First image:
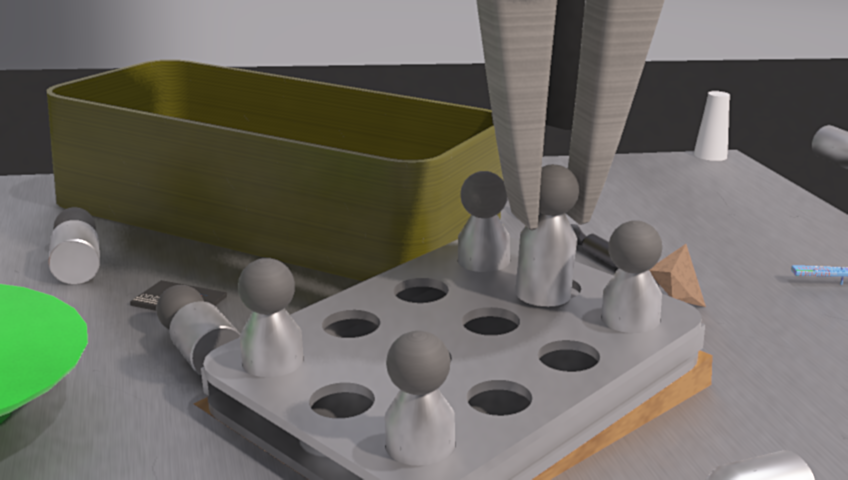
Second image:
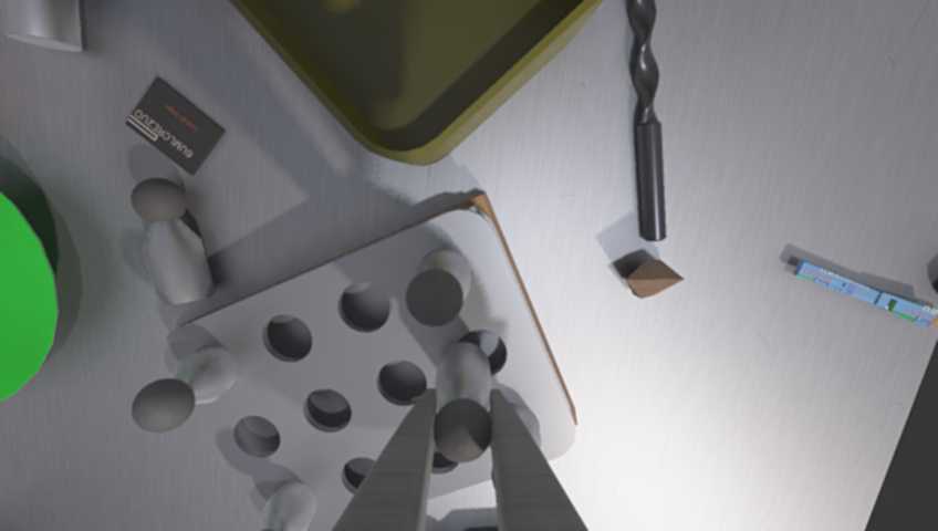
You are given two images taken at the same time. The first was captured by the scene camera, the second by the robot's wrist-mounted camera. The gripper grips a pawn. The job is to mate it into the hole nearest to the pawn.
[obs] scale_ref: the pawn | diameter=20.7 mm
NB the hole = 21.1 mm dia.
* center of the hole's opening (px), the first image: [553, 287]
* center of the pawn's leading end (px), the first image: [542, 294]
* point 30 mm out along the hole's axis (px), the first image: [555, 215]
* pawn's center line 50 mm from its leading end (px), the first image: [555, 169]
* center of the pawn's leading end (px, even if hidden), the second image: [463, 365]
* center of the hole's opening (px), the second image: [481, 354]
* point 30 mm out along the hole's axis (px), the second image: [477, 393]
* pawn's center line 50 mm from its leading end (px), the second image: [462, 446]
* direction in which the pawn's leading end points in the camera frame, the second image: [-0.01, -0.25, 0.97]
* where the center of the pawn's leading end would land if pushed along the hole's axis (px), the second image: [463, 364]
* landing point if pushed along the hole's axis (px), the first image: [542, 296]

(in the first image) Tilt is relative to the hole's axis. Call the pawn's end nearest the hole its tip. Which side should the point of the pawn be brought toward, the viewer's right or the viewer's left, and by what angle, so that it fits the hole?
The viewer's right, 3.6°

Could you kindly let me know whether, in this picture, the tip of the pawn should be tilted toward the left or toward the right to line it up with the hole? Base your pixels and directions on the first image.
The tip should be tilted toward the right.

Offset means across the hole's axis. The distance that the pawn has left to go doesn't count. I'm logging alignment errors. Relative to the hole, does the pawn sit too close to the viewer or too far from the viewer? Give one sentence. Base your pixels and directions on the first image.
It sits too close to the viewer.

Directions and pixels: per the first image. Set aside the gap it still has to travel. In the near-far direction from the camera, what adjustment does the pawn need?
Move it farther from the camera.

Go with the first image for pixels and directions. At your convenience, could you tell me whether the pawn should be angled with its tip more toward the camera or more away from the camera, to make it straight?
Away

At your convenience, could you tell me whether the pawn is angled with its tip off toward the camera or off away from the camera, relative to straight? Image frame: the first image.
Toward
